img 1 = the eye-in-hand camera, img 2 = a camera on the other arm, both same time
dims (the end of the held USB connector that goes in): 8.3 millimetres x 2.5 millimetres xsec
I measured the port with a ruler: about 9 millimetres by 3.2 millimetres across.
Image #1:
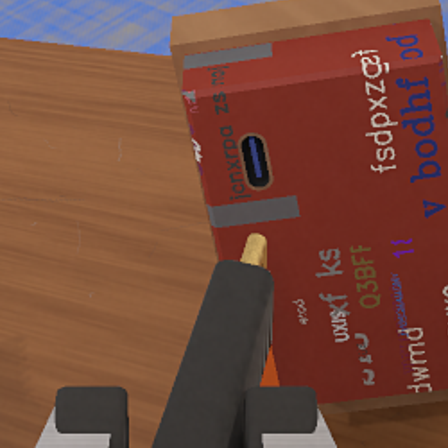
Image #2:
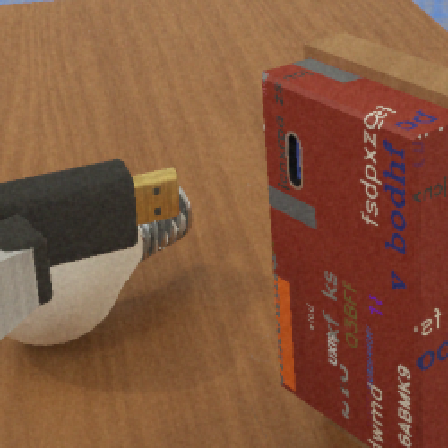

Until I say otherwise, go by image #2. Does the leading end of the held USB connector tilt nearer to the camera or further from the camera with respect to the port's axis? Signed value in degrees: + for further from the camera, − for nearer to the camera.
-13

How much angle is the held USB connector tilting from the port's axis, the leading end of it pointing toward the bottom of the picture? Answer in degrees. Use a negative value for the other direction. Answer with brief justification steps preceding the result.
Leading end at (177, 191)
10 mm back along its center line: (109, 206)
If it were straight, that would be at (116, 212)
The difference has a component of 8.0 px toward the top of the picture
At about 6.99 px/mm, that's 8.0 / 6.99 = 1.1 mm
Its back end leans asin(1.1 / 10) = 6° that way, so its leading end points toward the bottom of the picture
Final answer: 6

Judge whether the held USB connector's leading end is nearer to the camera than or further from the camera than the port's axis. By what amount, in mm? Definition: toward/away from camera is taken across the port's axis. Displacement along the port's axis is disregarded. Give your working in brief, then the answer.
Image #2: leading end at (177, 191), port at (294, 160)
Image #1: leading end at (257, 258), port at (255, 161)
Let g be the gap along the axis, d the offset away from image #2's camera, and s the offset downward in image #2
s ≈ -1.5 mm
In image #2 it looks 17.7 mm out along the axis: 0.84 g + 0.54 d = 17.7
In image #1 it looks -0.2 mm across the axis (right is positive): -0.81 d + 0.59 s = -0.2
Solving: g = 21.6 mm, d = -0.8 mm
Final answer: 0.8 mm nearer

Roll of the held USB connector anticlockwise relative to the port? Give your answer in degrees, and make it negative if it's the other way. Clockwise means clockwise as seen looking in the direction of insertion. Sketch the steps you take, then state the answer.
Across its leading end, its midline runs from (176, 168) to (177, 214)
Matched to the port, that would run from (174, 166) to (179, 216)
So it's rolled about 11° clockwise
Final answer: -11

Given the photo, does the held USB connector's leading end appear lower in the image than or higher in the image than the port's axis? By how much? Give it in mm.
1.5 mm higher

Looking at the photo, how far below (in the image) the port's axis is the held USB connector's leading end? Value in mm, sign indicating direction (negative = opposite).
-1.5
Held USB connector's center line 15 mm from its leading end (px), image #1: (228, 353)
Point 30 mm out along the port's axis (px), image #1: (261, 319)
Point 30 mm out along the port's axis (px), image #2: (127, 219)
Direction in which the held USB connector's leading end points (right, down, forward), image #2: [0.87, -0.19, 0.46]
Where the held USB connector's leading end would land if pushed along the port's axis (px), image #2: (293, 151)
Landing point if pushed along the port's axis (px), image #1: (253, 152)
